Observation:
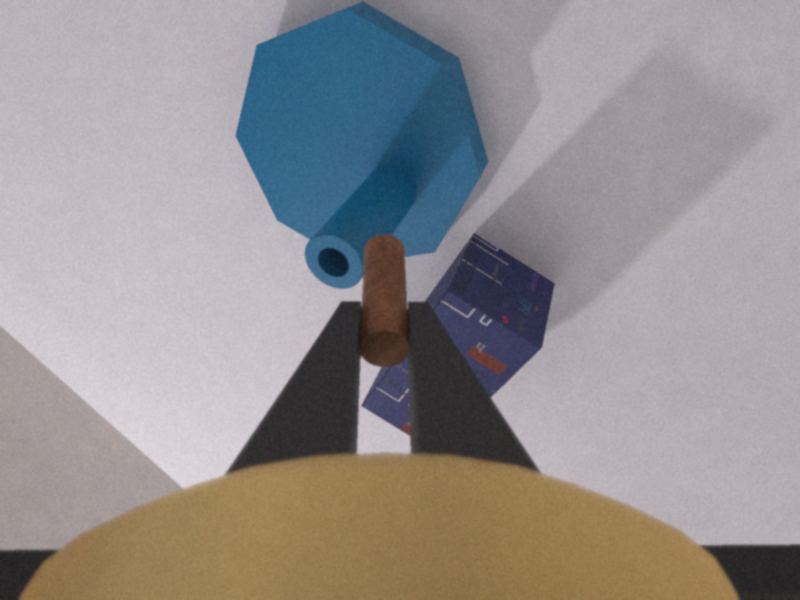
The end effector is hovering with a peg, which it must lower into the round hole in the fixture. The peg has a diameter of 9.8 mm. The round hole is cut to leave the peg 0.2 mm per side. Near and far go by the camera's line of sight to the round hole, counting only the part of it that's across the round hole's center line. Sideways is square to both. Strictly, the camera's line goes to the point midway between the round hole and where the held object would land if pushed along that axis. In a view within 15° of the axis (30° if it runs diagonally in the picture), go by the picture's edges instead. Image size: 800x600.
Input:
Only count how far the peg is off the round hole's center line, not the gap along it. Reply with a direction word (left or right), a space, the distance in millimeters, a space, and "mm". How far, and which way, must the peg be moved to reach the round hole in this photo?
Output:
left 9.2 mm

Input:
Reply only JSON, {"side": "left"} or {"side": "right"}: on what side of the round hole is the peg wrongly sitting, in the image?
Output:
{"side": "right"}

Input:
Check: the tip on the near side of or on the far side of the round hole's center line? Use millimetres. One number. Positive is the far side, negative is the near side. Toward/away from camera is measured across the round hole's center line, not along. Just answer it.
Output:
-29.1

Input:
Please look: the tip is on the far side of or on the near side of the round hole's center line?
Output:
near side

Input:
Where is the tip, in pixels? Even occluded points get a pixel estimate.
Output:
(384,251)

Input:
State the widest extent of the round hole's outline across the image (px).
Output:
34 px

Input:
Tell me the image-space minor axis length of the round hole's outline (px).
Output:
26 px

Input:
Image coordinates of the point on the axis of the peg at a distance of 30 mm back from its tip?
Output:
(384,333)

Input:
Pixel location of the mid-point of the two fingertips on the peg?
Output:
(384,315)

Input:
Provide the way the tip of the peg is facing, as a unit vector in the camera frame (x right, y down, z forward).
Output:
[-0.02, -0.62, 0.79]

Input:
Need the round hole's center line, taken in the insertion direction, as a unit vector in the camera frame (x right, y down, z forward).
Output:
[0.32, -0.56, 0.76]

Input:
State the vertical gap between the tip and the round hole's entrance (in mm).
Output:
18.7 mm

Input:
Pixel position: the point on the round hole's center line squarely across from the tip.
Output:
(305,297)

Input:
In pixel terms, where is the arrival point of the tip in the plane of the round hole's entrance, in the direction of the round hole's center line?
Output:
(408,216)
